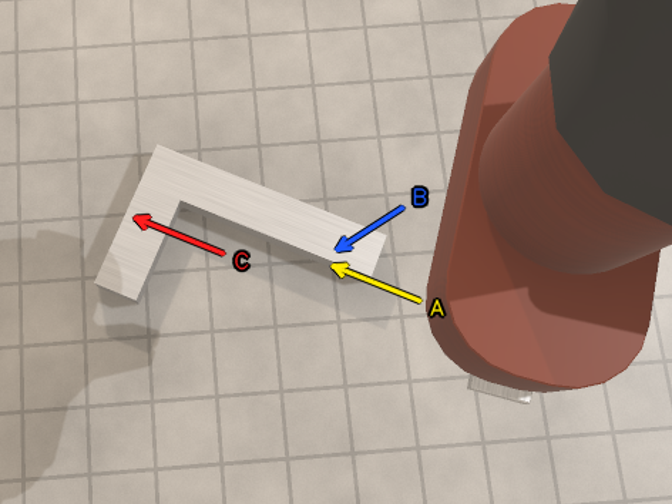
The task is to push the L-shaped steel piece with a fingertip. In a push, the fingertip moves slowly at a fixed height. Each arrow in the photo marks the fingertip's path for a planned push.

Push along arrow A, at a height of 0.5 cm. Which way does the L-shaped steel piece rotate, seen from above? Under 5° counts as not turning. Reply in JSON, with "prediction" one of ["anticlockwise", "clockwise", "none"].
{"prediction": "none"}
